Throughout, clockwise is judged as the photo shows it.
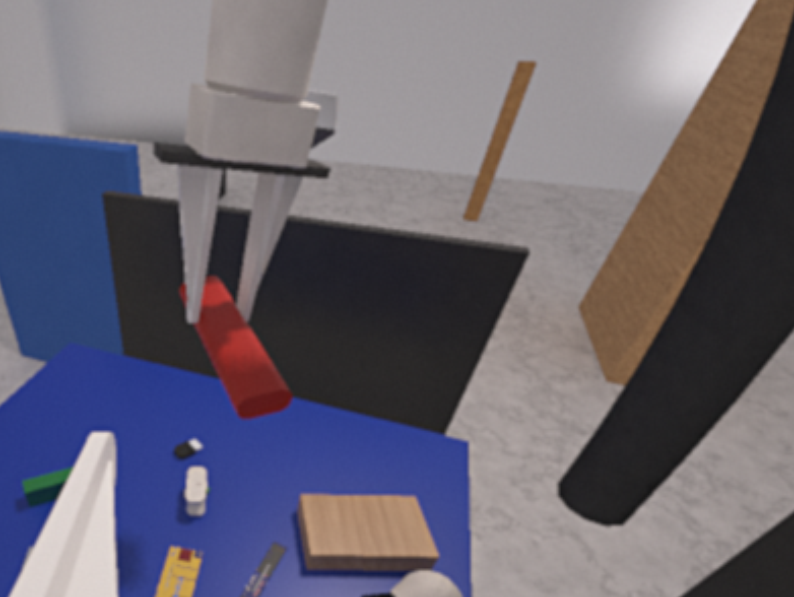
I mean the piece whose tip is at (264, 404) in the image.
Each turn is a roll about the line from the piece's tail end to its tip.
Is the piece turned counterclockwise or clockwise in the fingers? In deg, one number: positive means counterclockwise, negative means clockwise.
13

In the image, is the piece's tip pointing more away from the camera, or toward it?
Toward
